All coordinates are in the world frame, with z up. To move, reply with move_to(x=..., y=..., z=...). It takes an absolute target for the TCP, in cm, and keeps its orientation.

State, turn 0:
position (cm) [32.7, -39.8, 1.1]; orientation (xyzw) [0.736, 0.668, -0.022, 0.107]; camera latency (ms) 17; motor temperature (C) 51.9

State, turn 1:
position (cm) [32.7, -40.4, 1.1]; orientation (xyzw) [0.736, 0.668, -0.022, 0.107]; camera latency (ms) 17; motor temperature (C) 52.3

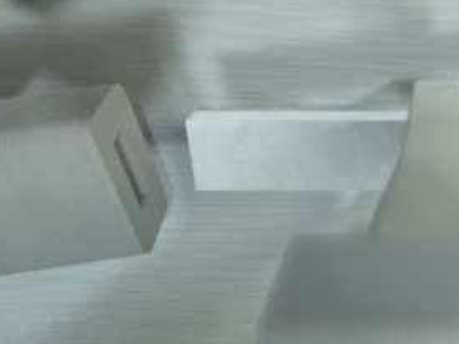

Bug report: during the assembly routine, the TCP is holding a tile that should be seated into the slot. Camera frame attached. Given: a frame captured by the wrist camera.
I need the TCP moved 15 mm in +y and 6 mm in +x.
move_to(x=33.3, y=-38.9, z=1.1)

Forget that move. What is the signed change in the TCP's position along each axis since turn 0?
[0.0, -0.6, 0.0]
